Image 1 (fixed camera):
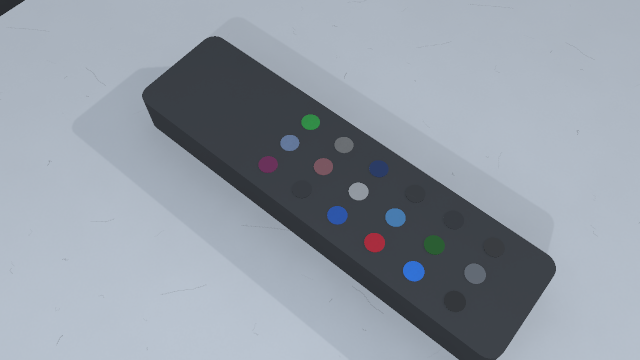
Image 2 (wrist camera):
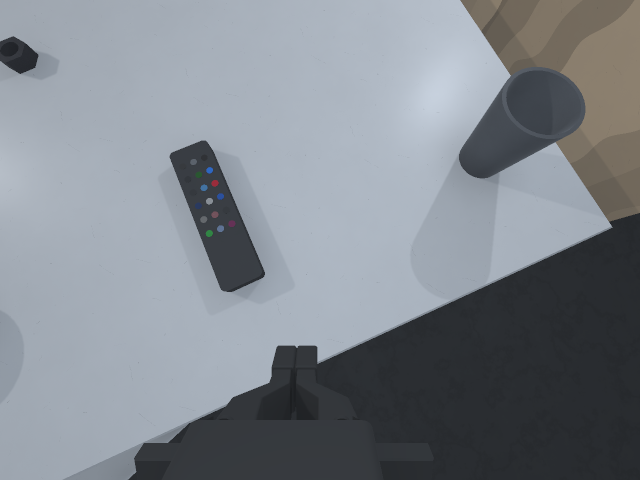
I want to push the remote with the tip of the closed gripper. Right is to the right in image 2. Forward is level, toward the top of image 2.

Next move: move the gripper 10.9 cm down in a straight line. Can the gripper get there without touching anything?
Yes.
